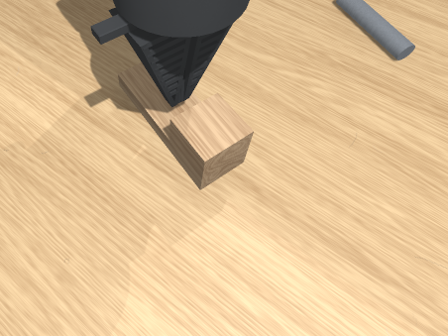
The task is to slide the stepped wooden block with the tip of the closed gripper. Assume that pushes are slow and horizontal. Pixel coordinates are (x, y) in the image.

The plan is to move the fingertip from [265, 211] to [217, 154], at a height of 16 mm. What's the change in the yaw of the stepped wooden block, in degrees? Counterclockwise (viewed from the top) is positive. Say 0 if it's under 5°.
0
